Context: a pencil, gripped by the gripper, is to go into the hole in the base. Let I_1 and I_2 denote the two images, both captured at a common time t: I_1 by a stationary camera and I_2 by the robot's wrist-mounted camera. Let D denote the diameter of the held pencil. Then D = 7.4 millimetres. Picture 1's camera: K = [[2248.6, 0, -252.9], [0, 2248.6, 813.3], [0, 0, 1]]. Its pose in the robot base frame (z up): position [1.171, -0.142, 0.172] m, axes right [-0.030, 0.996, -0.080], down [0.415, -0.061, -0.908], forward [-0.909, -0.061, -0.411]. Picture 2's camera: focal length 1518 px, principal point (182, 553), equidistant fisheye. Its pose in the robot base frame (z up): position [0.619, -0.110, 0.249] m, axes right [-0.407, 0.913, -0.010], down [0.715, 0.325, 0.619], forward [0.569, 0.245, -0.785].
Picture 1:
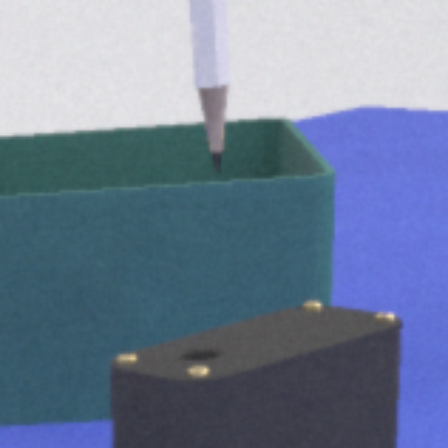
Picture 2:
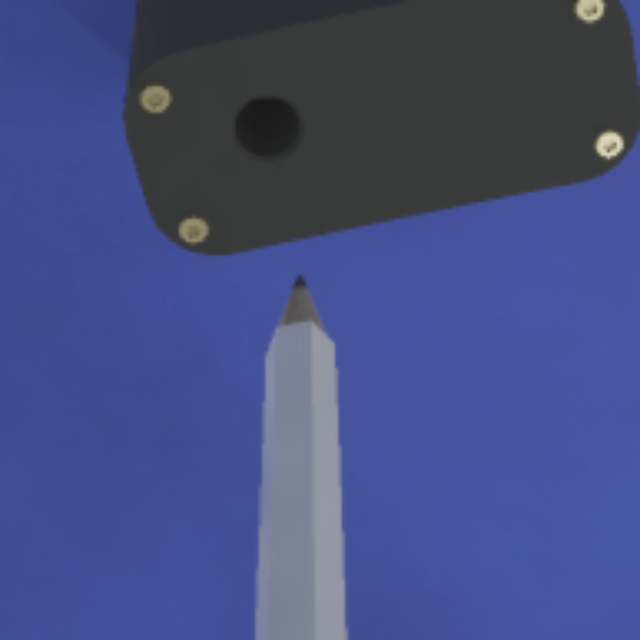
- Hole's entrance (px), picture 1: (199, 354)
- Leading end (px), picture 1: (217, 172)
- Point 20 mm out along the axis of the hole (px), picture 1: (199, 260)
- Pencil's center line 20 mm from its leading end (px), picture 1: (211, 72)
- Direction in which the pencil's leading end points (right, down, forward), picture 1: [0.14, 0.91, 0.40]
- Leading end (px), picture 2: (299, 278)
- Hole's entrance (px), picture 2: (267, 128)
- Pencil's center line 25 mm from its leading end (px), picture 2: (300, 384)
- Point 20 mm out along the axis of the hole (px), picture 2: (273, 188)
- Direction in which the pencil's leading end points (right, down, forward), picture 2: [0.06, -0.59, 0.81]
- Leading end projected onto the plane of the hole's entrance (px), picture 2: (284, 149)
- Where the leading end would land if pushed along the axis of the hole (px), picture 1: (216, 355)

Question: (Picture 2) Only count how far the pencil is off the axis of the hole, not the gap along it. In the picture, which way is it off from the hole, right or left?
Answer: right

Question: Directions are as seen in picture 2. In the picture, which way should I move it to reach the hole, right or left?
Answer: left

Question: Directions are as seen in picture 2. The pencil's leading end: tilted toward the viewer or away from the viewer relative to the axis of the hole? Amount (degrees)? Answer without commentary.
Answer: 3 degrees away

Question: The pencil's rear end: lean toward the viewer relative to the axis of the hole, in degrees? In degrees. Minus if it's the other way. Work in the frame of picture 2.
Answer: +3

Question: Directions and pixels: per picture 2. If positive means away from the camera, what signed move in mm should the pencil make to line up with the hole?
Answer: -3 mm
